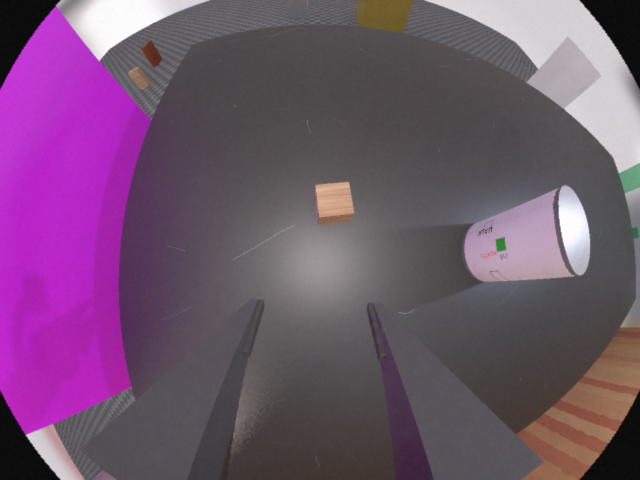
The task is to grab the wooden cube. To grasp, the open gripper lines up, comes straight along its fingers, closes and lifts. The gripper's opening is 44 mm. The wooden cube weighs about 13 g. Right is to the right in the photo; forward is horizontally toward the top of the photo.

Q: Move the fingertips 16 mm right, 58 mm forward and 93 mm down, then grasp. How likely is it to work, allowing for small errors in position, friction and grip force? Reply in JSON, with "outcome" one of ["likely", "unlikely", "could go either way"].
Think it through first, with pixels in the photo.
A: Open fingertips: (309, 223) and (359, 225)
Their height above the table: 8 mm
Way in: clear.
The fingers overlap it by 2 mm from their tips.
They only catch its edge, so the first finger pushes it aside.
Answer: {"outcome": "unlikely"}

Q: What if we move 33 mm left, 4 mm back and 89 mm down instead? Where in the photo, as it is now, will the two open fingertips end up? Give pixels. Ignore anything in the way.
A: (251, 294) and (302, 297)

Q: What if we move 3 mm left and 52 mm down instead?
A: (278, 294) and (345, 296)

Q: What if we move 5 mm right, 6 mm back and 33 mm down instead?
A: (287, 306) and (363, 308)

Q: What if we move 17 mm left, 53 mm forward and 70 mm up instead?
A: (150, 77) and (344, 48)
